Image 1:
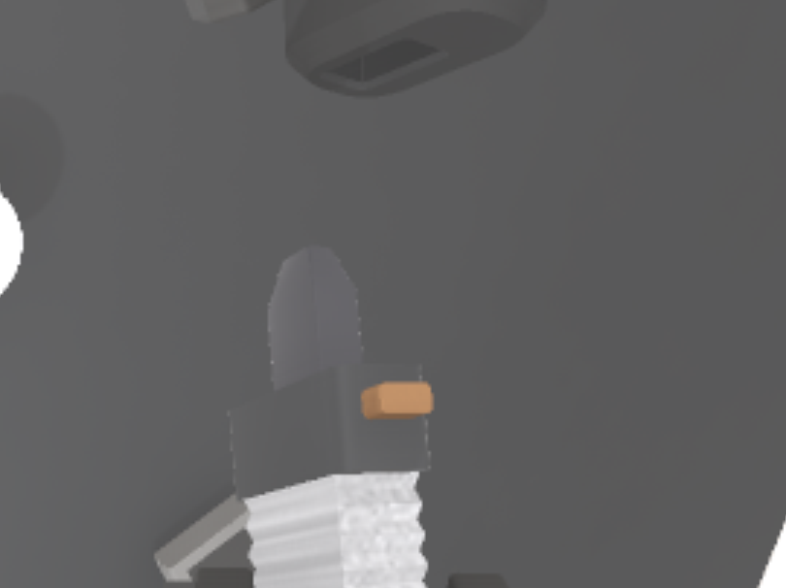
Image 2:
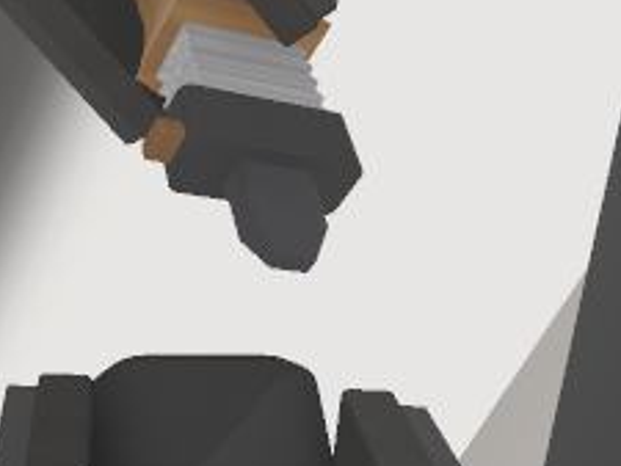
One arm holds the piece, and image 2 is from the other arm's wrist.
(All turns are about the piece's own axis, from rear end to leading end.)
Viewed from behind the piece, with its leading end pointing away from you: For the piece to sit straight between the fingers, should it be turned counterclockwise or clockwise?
Counterclockwise
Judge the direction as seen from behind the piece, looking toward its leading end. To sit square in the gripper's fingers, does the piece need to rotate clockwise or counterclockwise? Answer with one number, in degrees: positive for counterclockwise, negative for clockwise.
25
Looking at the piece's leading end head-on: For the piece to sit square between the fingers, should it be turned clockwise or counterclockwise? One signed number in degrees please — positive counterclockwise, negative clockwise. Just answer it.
-25
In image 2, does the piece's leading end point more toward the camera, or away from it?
Toward
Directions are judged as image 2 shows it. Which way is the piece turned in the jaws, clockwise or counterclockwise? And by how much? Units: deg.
Counterclockwise, 25°
